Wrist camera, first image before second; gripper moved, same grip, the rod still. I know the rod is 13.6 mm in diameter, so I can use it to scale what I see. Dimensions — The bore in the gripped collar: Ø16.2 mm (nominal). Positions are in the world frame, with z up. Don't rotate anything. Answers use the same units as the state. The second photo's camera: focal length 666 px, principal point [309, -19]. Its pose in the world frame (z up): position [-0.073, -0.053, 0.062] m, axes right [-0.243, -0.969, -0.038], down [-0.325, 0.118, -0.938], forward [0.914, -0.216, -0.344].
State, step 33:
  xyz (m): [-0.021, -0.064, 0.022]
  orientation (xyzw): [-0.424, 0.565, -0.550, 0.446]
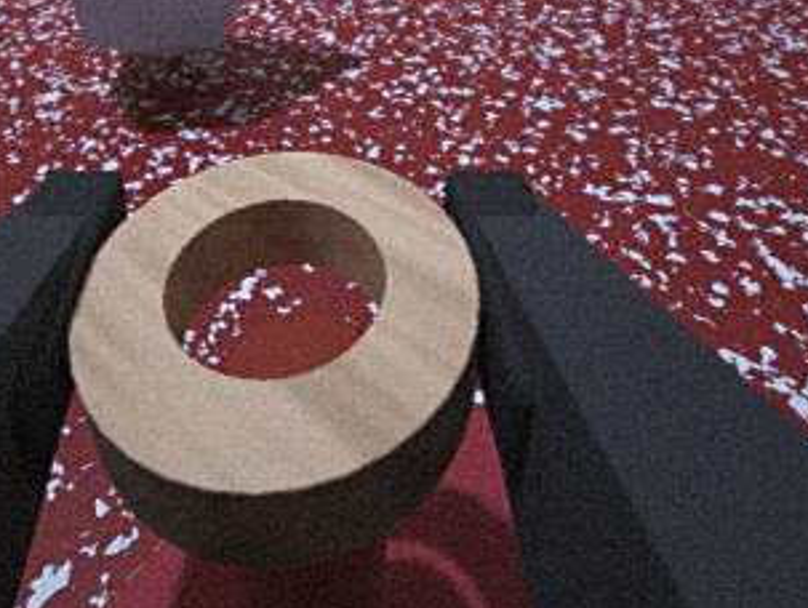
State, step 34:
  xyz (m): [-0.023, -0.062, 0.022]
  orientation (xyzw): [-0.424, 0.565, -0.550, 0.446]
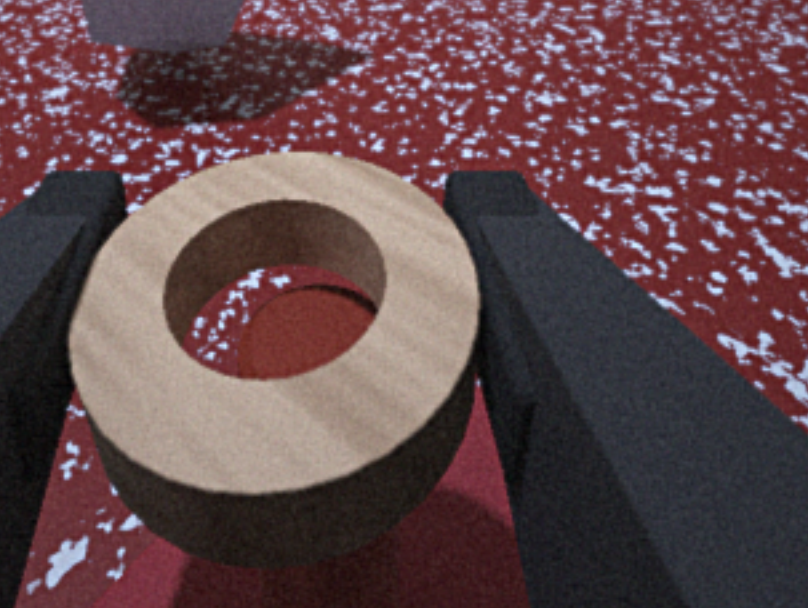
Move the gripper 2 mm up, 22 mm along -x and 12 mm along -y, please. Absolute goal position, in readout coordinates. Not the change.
[-0.045, -0.074, 0.024]
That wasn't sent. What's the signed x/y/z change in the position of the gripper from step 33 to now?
[-0.002, 0.002, 0.000]
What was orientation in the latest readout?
[-0.424, 0.565, -0.550, 0.446]
